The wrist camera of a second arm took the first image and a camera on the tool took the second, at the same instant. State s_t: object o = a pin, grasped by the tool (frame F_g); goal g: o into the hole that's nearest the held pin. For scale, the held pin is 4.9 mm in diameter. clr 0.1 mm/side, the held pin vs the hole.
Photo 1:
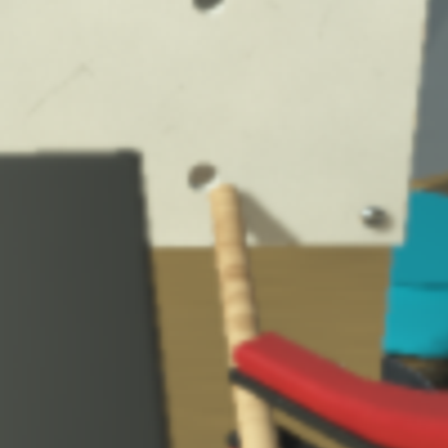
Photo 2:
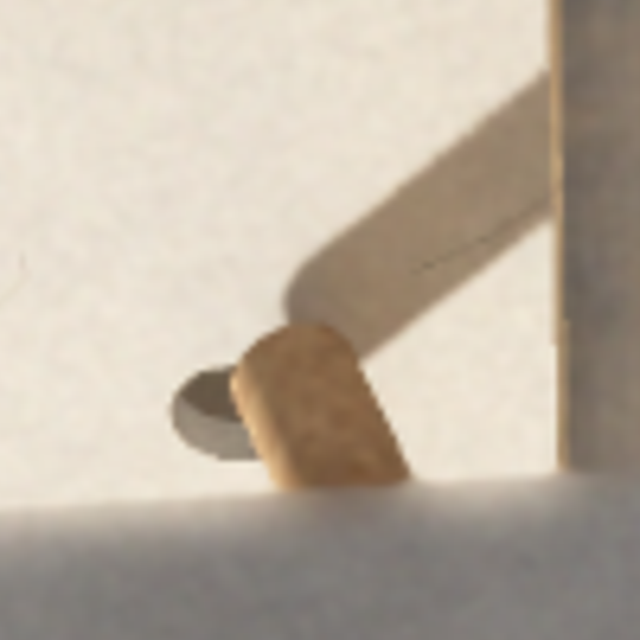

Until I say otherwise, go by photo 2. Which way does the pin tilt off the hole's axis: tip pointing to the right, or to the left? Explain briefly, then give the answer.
Tip at (290, 366)
10 mm back along its center line: (374, 546)
If it were straight, that would be at (289, 560)
The difference has a component of 84.4 px to the right
At about 27.26 px/mm, that's 84.4 / 27.26 = 3.1 mm
Its rear end leans asin(3.1 / 10) = 18° that way, so its tip points to the left
=> Left

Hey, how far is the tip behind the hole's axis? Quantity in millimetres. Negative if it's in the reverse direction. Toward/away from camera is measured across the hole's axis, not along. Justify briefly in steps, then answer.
Photo 2: tip at (290, 366), hole at (236, 414)
Photo 1: tip at (223, 192), hole at (203, 177)
Let g be the gap along the axis, d the offset away from photo 2's camera, and s the offset to the right in photo 2
s ≈ 2.0 mm
In photo 2 it looks -1.9 mm out along the axis: 0.71 g + 0.71 d - 0.01 s = -1.9
In photo 1 it looks 2.7 mm across the axis (right is positive): -0.95 d - 0.3 s = 2.7
Solving: g = 0.8 mm, d = -3.5 mm
=> -3.5
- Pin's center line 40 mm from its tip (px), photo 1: (253, 396)
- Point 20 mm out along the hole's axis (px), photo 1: (216, 239)
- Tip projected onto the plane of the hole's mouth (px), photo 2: (290, 351)
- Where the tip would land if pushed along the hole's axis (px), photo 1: (223, 190)
